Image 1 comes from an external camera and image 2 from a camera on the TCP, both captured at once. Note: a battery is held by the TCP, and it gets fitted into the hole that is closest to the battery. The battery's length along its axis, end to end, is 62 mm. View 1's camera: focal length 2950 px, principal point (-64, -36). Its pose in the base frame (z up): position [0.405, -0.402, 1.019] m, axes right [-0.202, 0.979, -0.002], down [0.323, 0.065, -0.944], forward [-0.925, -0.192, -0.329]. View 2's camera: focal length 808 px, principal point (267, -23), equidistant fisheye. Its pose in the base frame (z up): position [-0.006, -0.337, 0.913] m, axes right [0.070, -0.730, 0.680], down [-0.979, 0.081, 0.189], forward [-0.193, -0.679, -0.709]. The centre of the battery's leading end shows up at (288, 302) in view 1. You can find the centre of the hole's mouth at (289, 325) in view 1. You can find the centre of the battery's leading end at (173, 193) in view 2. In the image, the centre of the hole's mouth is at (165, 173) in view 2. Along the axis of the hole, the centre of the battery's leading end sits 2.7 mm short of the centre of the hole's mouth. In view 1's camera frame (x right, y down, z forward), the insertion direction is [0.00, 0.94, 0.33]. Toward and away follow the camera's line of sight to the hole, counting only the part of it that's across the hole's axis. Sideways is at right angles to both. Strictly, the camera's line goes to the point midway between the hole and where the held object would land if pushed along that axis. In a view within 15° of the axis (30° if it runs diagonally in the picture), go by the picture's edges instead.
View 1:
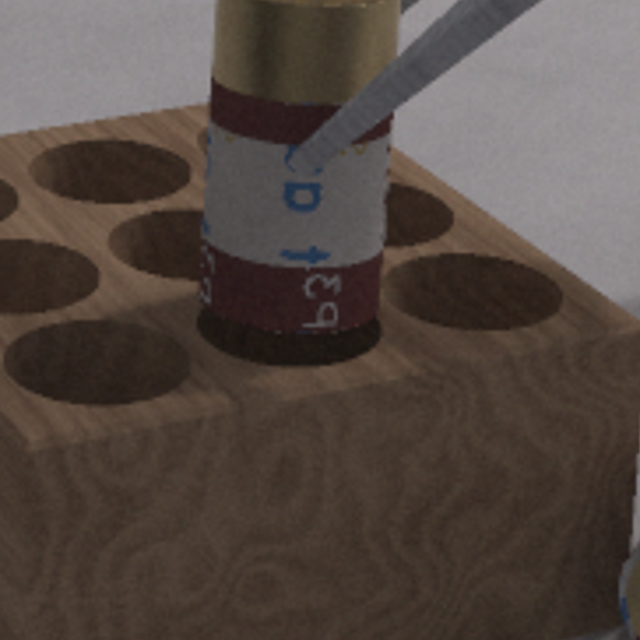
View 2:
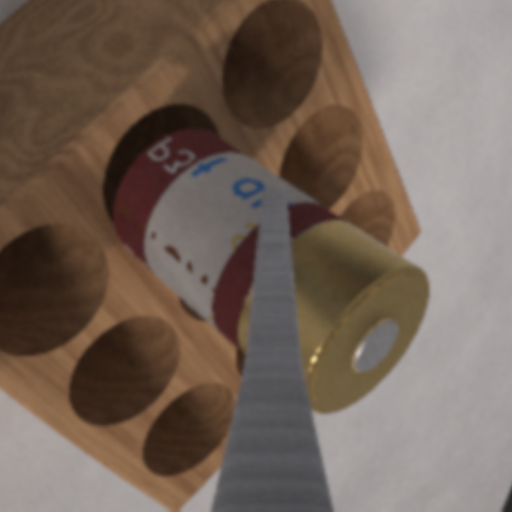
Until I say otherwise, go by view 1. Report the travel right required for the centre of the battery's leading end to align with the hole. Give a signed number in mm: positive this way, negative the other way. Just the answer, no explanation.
0.3
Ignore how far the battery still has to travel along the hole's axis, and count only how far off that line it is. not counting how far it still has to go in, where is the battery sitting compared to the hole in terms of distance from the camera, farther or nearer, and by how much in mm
farther, 4.1 mm
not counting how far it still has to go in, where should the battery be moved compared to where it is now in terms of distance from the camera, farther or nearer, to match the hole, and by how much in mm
nearer, 4.1 mm
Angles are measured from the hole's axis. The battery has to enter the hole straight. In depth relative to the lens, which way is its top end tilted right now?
Away from the lens
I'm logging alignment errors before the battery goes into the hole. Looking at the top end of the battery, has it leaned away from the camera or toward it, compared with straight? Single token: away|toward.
away
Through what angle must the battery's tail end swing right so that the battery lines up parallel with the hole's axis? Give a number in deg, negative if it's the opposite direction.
-1
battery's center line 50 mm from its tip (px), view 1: (305, 40)
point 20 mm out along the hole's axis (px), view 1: (293, 225)
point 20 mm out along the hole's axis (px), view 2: (221, 207)
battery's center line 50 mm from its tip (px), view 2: (330, 313)
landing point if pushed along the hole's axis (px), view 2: (166, 189)
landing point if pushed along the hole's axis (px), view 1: (288, 315)
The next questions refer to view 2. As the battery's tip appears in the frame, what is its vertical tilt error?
Tip tilted up
